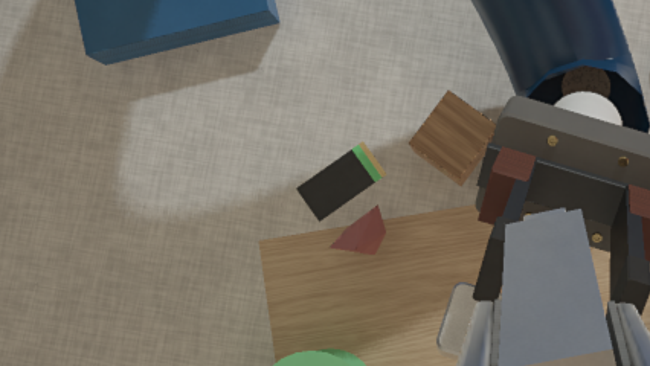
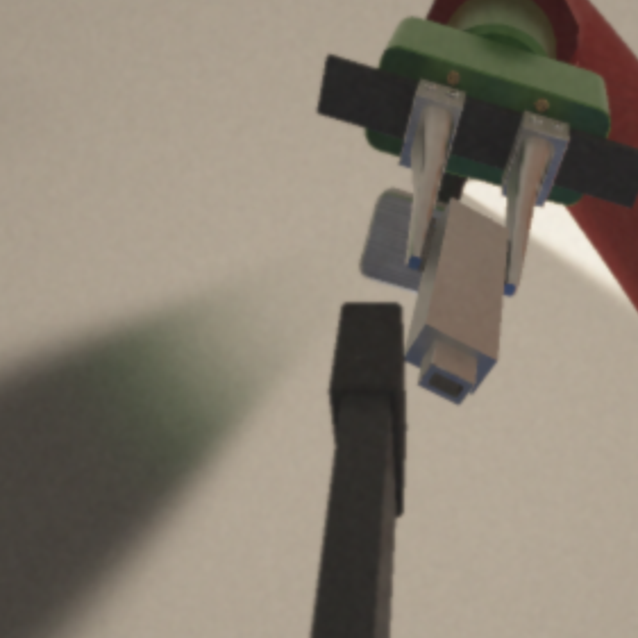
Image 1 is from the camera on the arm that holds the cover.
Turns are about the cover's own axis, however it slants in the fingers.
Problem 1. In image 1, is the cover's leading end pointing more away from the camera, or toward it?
away
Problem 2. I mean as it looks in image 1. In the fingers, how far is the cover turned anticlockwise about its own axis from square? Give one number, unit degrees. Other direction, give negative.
+13
